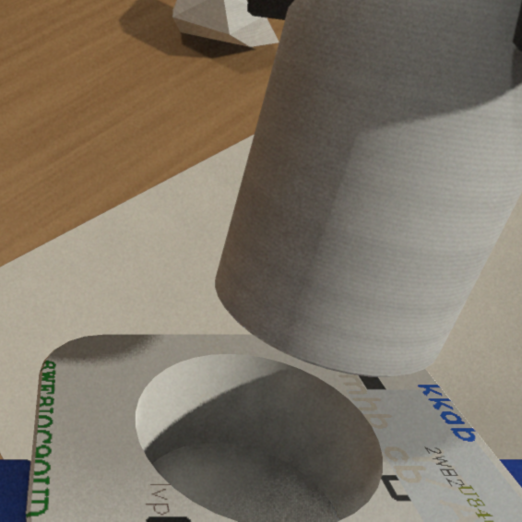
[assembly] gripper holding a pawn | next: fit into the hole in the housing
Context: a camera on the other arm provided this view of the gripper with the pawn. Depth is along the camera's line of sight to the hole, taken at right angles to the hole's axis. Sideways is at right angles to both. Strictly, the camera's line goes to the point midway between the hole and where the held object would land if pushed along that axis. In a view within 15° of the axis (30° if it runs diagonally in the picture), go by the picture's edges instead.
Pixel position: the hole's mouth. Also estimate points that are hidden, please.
[253, 426]
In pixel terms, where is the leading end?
[320, 310]
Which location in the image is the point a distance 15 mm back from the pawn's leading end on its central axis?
[373, 169]
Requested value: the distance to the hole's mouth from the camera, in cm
7.0 cm
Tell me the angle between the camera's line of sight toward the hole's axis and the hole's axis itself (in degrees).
48
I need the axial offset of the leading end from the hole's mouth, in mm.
13.6
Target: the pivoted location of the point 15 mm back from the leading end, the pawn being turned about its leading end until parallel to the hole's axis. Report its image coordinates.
[352, 168]
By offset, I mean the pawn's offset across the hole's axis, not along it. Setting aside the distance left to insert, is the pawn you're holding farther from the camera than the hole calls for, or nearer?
Farther
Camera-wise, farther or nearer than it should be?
Farther
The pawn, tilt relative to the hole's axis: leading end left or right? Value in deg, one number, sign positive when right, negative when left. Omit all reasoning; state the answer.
-7
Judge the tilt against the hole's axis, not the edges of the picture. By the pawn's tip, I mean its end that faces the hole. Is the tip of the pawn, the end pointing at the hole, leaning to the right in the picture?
No
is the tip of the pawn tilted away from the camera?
no
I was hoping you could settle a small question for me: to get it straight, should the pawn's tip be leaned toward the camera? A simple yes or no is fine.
No
